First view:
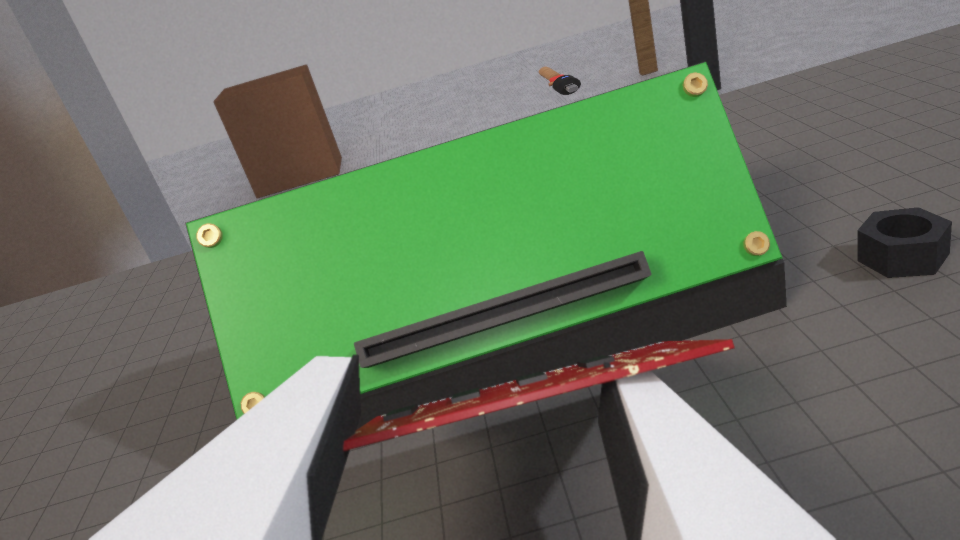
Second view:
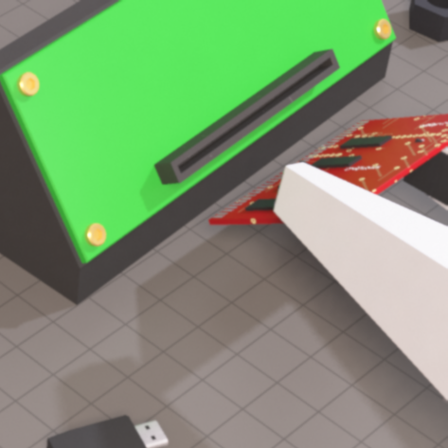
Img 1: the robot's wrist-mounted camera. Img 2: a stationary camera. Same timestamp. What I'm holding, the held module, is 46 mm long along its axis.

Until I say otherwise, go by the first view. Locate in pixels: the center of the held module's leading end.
[521, 382]
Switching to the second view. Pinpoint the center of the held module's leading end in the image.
[287, 171]
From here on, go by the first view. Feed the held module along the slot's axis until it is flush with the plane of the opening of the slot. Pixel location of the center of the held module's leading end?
[521, 381]
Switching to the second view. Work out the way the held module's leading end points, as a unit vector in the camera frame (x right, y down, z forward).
[-0.60, -0.01, 0.80]
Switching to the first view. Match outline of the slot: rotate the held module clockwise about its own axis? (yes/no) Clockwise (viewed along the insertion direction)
no
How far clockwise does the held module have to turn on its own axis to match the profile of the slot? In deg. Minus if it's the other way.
-3
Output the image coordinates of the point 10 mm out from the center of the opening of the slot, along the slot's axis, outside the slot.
[504, 304]
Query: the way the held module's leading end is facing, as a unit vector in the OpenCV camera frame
[0.00, 0.11, 0.99]
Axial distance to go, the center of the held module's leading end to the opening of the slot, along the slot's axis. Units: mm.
3 mm
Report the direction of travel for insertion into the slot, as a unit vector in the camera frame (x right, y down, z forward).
[0.01, 0.15, 0.99]
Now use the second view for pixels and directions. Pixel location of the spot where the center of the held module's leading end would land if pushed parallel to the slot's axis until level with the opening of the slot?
[279, 171]
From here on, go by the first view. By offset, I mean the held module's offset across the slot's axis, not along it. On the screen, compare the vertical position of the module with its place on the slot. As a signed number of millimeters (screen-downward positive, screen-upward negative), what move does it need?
-18 mm
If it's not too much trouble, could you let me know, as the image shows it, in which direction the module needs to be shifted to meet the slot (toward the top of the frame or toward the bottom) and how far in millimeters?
Toward the top of the frame, 18 mm
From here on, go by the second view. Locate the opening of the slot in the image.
[258, 113]
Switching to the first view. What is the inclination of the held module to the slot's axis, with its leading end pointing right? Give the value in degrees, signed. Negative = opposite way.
-1
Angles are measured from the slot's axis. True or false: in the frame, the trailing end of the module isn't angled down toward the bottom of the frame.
False
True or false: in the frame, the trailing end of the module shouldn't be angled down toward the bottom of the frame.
True
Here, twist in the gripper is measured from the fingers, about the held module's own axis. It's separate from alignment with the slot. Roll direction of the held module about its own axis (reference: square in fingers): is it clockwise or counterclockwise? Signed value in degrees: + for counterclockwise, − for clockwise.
16
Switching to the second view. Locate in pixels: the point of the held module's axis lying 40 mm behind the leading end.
[398, 165]
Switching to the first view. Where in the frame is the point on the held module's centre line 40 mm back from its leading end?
[534, 393]
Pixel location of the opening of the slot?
[503, 308]
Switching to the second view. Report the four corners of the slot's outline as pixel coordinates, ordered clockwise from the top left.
[179, 164], [329, 58], [332, 65], [183, 172]
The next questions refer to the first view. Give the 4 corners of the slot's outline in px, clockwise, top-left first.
[366, 347], [635, 261], [638, 270], [369, 356]
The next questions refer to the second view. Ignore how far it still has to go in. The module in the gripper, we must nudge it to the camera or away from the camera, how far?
To the camera, 5 mm.
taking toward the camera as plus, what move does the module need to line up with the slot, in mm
+5 mm
